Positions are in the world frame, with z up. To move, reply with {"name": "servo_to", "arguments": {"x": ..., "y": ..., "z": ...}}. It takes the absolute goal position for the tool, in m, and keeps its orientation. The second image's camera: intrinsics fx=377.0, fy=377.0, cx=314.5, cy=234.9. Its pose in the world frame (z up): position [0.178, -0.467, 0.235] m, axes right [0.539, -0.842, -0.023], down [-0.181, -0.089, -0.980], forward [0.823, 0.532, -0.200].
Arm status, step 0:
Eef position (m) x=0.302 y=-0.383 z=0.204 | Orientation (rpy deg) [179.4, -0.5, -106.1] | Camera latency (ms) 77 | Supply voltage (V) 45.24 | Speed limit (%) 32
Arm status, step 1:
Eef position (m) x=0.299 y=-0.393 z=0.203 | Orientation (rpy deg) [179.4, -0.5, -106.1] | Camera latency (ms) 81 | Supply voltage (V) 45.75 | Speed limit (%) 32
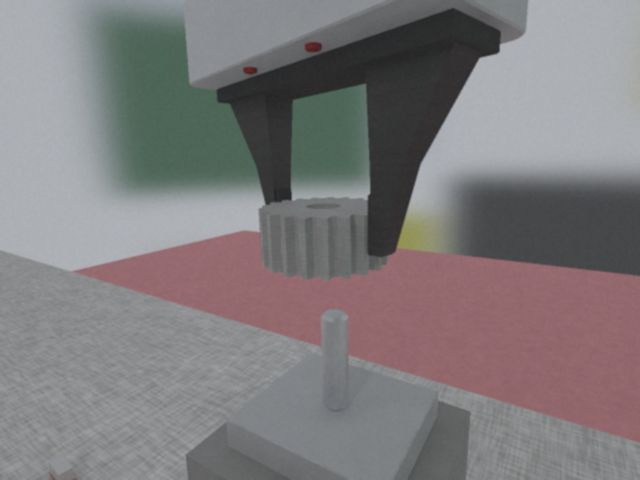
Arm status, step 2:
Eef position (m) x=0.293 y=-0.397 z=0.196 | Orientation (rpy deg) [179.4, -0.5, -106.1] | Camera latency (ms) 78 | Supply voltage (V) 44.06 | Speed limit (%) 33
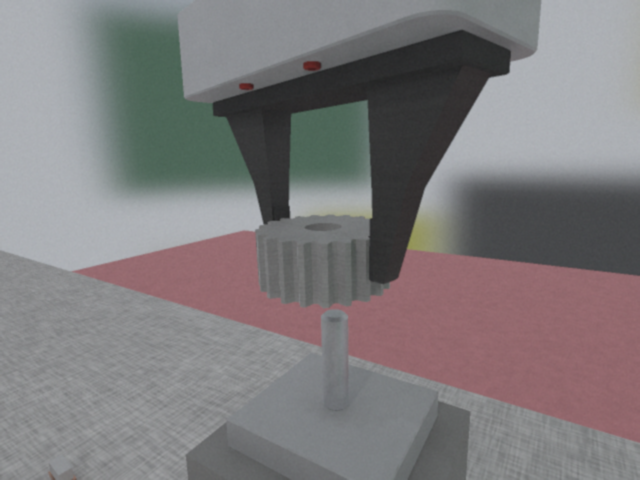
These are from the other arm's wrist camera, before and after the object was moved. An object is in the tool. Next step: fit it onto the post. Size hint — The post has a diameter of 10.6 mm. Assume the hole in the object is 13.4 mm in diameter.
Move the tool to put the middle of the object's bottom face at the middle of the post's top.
{"name": "servo_to", "arguments": {"x": 0.298, "y": -0.398, "z": 0.181}}

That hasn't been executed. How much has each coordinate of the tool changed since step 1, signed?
x=-0.006 y=-0.004 z=-0.007

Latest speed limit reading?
33%

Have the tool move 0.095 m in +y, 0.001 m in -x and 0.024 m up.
{"name": "servo_to", "arguments": {"x": 0.292, "y": -0.302, "z": 0.220}}
